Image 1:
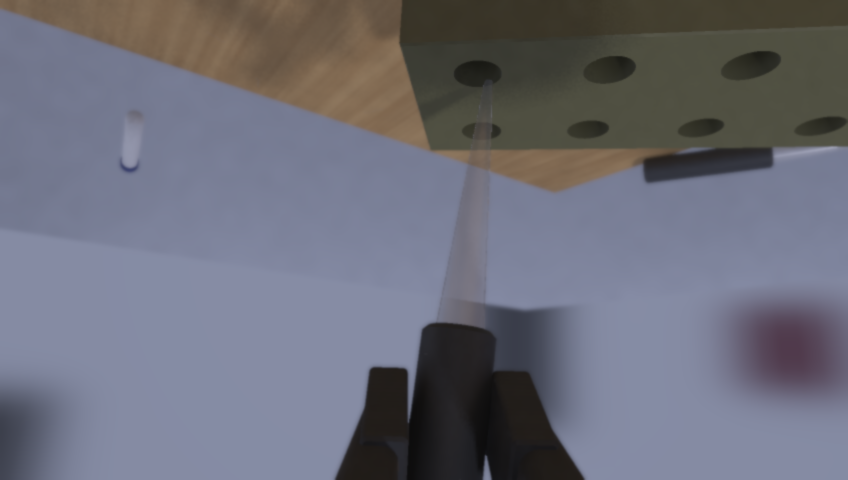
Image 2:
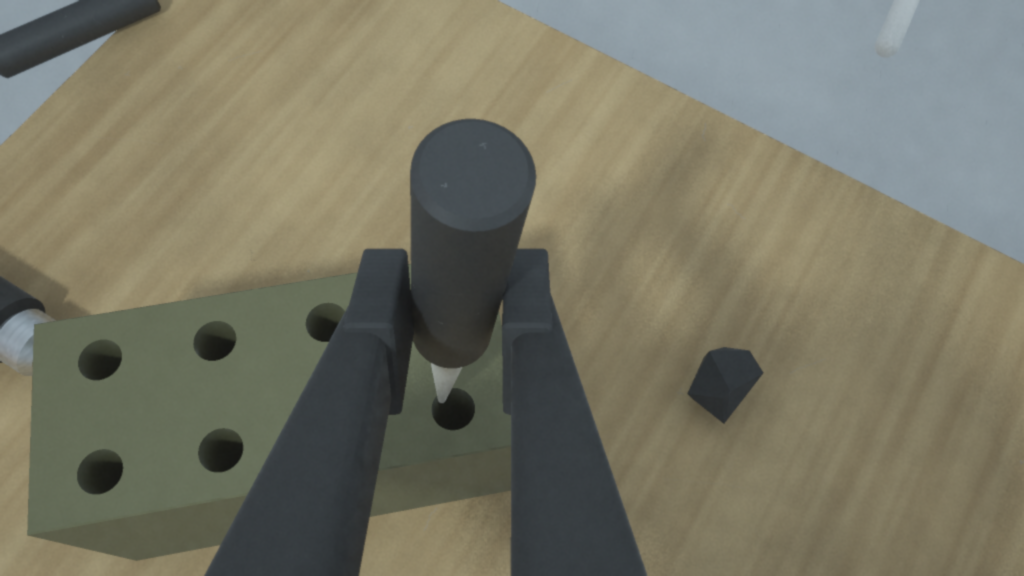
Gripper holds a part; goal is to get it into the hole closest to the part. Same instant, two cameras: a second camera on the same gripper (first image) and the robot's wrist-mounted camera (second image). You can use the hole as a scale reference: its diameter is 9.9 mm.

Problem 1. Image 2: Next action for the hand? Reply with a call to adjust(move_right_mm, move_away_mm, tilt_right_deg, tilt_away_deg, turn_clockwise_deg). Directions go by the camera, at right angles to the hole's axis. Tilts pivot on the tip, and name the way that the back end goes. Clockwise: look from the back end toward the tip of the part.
adjust(2.1, -2.7, -4, 4, 0)
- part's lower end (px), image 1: (488,82)
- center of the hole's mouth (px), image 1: (477,74)
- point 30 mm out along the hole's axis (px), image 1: (473,214)
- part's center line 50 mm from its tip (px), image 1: (460,318)
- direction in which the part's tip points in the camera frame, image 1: [0.14, -0.95, 0.29]
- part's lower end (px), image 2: (441,399)
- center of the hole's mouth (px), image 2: (453,408)
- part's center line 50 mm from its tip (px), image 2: (451,334)
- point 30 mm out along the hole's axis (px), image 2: (446,369)
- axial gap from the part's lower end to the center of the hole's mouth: 0.2 mm
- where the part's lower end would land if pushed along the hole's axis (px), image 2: (441,399)
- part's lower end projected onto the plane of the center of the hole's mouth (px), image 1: (488,81)
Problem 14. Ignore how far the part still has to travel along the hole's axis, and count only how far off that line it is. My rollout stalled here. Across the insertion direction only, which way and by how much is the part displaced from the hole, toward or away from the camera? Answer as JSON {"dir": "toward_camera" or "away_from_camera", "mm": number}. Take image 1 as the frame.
{"dir": "away_from_camera", "mm": 2.6}
